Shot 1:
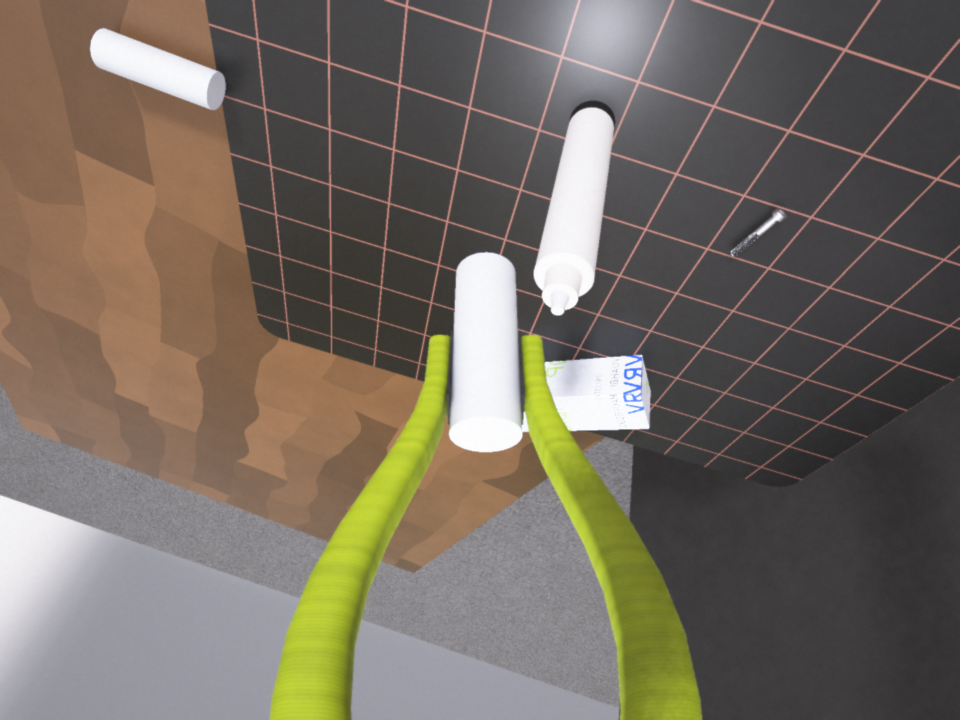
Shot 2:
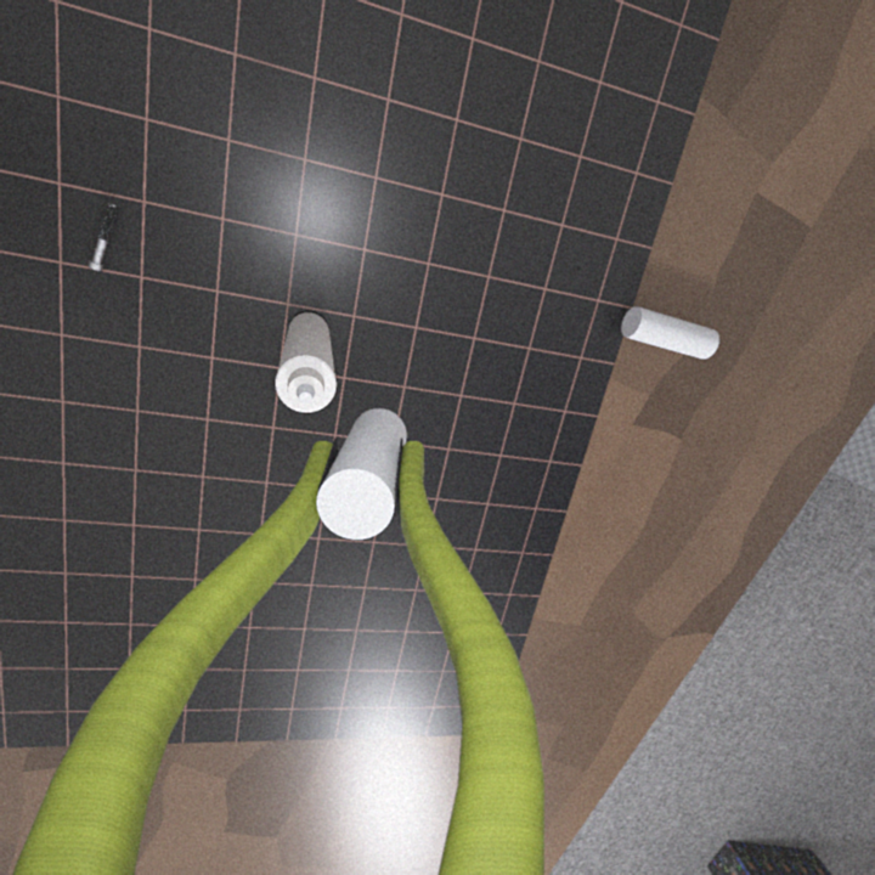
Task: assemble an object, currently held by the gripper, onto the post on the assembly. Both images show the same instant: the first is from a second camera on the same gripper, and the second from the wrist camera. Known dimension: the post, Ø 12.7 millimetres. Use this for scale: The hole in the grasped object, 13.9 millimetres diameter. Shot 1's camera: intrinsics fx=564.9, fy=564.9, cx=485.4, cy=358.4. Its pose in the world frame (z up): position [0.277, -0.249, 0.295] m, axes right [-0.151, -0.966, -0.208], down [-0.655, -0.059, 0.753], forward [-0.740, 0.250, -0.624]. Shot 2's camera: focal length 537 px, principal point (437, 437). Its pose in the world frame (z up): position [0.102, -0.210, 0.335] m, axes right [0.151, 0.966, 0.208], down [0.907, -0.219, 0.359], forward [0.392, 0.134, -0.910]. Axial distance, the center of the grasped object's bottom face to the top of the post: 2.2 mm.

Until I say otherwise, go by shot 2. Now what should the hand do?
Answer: Tilt the object's tail end 12° right and 5° away from the camera, pivoting on its leading end. Move the object 21.6 mm left and 14.9 mm toward the camera. Then push it straight on.
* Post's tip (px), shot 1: (557, 310)
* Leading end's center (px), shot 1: (485, 273)
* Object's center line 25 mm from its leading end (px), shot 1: (485, 339)
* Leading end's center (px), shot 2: (379, 434)
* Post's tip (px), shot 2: (305, 398)
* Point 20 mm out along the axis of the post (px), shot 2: (304, 418)
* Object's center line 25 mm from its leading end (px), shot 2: (370, 460)
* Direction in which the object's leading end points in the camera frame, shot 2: [0.00, -0.31, 0.95]
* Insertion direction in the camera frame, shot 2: [-0.21, -0.36, 0.91]
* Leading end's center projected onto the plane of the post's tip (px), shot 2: (378, 432)
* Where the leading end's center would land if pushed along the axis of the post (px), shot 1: (487, 268)
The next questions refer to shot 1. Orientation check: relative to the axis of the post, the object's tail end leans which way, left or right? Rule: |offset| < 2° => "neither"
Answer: Right
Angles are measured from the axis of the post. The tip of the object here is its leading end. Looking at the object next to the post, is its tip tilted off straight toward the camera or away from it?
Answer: Its tip is tilted off toward the camera.
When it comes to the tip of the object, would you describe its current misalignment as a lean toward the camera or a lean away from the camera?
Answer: Toward
